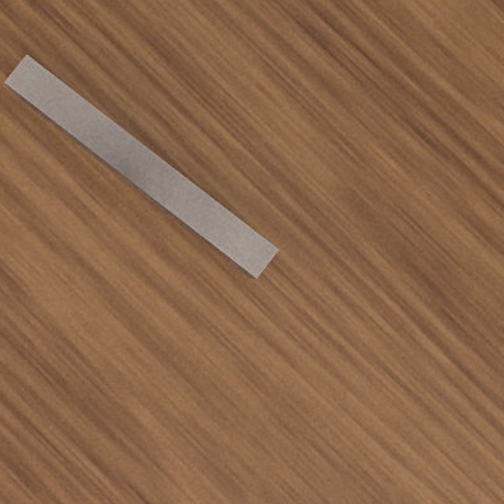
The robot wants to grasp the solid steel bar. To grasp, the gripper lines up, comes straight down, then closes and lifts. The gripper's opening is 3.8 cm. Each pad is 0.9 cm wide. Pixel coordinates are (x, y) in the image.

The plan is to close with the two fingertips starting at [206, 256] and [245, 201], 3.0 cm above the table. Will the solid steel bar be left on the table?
Yes
